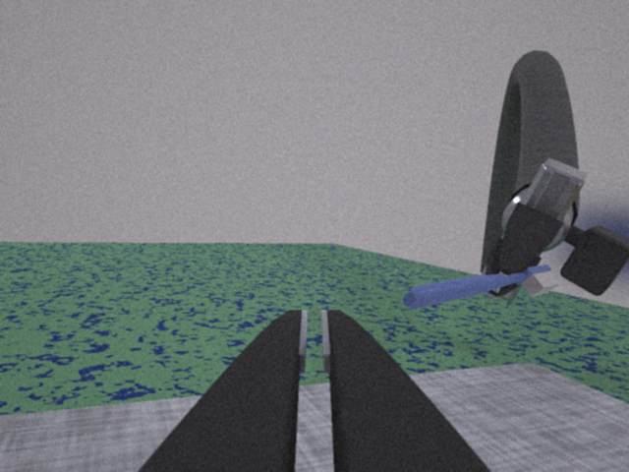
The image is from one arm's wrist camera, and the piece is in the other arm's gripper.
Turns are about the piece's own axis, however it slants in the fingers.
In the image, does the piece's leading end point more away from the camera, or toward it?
Toward

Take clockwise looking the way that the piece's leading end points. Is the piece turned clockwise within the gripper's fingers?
No

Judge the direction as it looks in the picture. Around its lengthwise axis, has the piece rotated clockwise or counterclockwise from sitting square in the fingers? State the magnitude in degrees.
18.0° clockwise

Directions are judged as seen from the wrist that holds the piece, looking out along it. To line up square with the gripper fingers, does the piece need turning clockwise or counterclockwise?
Clockwise
